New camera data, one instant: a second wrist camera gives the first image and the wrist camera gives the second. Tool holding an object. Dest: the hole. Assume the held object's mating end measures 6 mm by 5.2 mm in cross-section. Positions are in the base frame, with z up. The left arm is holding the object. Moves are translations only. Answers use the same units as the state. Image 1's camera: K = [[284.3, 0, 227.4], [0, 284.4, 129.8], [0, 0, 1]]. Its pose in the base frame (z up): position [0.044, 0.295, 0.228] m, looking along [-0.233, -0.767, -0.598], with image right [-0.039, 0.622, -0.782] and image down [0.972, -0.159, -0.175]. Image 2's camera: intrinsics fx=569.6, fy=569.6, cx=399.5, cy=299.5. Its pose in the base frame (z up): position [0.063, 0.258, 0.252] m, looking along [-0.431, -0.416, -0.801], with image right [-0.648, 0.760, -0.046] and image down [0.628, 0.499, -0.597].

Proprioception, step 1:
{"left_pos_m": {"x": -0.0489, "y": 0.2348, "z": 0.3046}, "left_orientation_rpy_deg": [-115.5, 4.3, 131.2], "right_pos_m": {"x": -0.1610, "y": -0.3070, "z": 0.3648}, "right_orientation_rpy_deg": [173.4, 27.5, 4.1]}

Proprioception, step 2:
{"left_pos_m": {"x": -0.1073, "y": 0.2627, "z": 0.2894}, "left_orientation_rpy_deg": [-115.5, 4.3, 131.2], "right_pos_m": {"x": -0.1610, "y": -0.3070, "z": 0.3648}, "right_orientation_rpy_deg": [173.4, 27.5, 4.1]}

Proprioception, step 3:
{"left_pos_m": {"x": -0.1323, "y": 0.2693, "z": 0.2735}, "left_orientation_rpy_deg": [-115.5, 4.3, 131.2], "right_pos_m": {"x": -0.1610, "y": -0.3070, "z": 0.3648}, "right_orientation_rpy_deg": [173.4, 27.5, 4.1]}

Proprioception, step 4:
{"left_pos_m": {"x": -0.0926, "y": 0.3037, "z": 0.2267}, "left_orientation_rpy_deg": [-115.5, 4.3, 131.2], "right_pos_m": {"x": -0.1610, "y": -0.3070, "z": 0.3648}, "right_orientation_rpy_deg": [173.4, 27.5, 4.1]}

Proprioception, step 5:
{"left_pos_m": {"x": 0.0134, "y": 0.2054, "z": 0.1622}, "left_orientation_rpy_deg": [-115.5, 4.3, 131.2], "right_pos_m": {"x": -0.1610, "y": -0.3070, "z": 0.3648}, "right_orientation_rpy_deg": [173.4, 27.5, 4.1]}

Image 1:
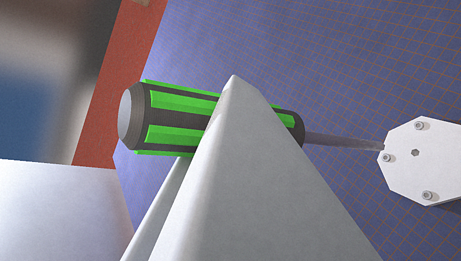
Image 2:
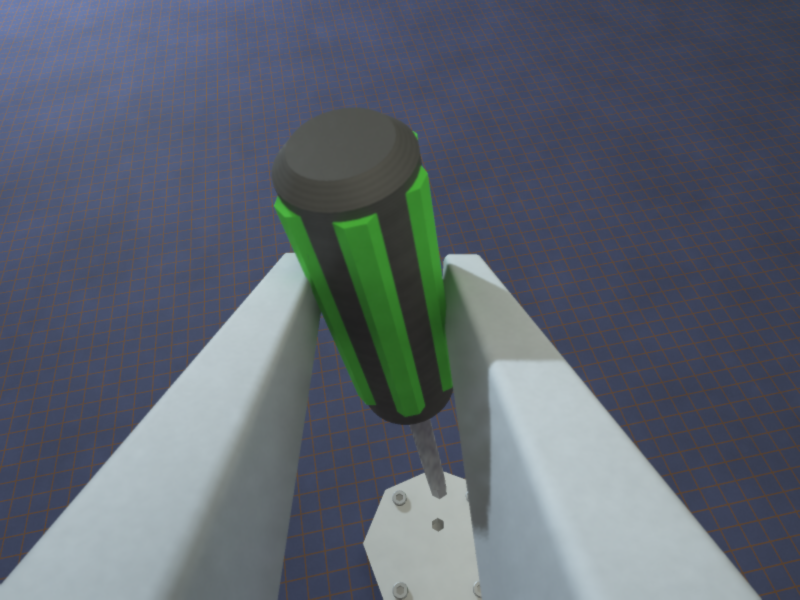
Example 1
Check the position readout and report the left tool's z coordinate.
0.1622
